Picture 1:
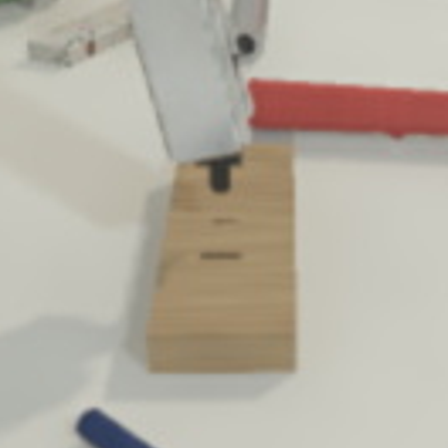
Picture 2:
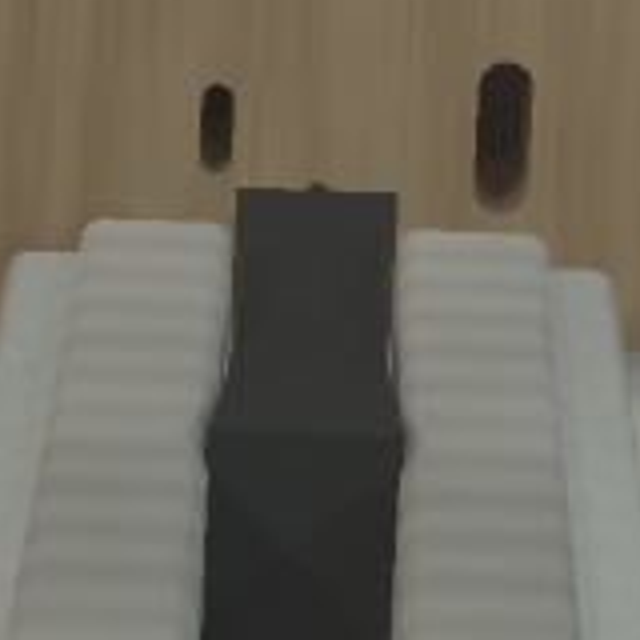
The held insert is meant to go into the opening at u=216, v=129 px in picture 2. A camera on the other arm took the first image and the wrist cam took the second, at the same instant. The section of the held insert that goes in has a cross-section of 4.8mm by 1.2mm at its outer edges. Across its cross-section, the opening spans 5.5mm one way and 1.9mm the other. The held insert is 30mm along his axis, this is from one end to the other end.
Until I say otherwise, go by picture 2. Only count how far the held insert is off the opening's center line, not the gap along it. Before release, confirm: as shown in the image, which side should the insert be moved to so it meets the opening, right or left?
Left
